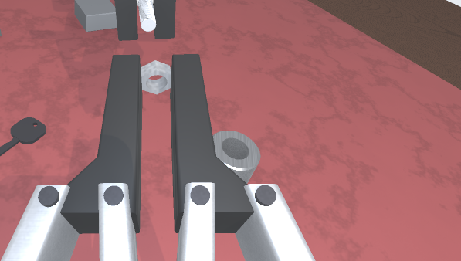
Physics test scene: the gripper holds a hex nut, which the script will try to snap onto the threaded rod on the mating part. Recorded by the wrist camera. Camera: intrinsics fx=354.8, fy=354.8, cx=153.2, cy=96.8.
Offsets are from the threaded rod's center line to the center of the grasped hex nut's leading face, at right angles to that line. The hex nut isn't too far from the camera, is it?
Yes, it is.
